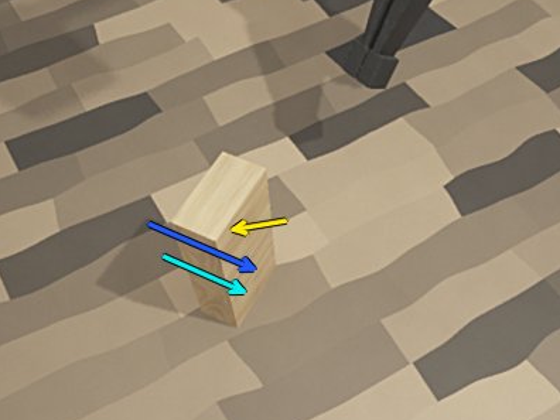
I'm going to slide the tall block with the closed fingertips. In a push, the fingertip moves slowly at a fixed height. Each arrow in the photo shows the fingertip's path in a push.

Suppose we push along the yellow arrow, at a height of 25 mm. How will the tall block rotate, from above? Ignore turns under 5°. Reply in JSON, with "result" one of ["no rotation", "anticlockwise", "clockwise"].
{"result": "anticlockwise"}
